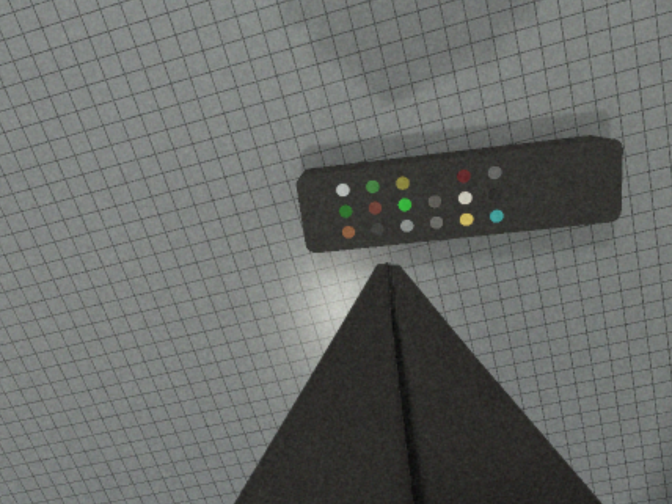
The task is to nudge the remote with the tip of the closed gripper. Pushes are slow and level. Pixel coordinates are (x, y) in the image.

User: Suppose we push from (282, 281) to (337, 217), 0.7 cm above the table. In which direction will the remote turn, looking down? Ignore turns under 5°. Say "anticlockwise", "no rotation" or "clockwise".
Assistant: clockwise
